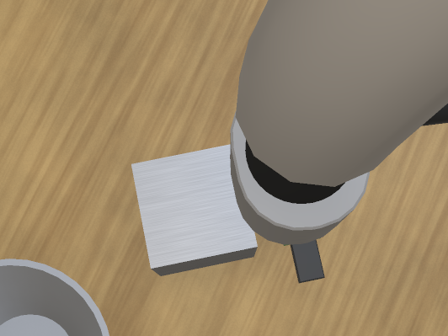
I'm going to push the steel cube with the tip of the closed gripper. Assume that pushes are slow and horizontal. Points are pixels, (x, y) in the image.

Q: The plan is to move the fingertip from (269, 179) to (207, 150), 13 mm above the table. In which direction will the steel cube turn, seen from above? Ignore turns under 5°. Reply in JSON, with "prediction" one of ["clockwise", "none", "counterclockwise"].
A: {"prediction": "counterclockwise"}
